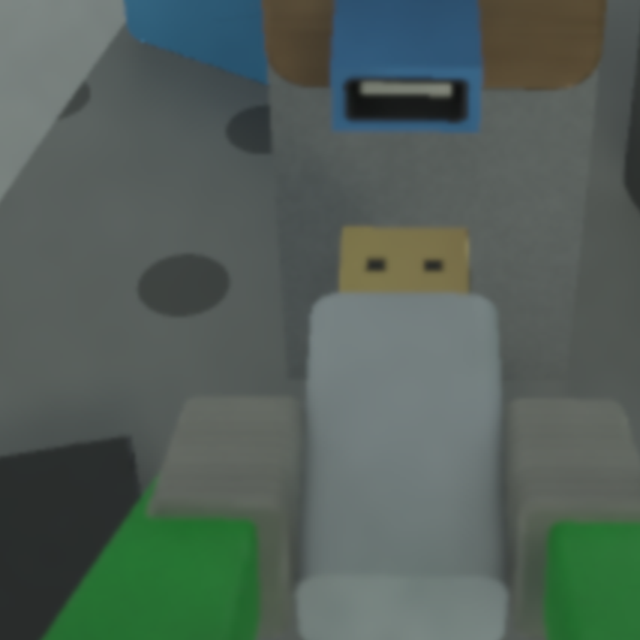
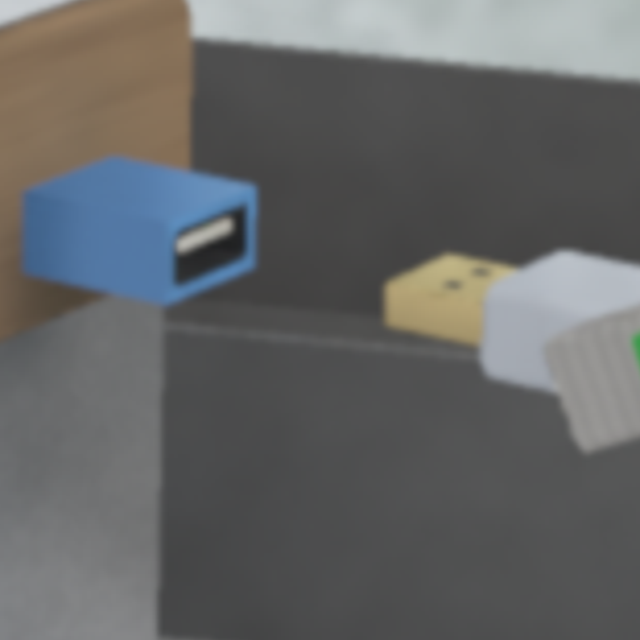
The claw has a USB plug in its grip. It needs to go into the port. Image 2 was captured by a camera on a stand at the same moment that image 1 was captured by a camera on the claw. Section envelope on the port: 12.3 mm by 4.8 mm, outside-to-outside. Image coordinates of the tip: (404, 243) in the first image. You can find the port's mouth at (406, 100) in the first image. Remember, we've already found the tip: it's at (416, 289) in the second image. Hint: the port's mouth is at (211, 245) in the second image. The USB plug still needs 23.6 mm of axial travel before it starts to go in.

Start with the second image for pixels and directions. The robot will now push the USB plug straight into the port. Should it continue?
Yes. It's lined up and straight, so slide it straight in.

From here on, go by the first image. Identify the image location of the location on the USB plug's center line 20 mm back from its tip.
(403, 393)

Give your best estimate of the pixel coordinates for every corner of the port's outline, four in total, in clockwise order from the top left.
(348, 81), (464, 82), (462, 118), (349, 117)

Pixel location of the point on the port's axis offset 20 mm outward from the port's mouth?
(405, 219)

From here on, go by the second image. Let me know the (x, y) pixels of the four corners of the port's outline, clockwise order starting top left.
(177, 236), (245, 208), (244, 253), (176, 282)

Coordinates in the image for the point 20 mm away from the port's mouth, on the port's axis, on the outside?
(384, 283)

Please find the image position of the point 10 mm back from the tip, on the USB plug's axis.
(504, 309)

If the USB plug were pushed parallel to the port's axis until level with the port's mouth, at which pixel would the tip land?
(210, 245)

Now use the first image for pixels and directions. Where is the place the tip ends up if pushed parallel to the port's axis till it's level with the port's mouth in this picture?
(405, 99)
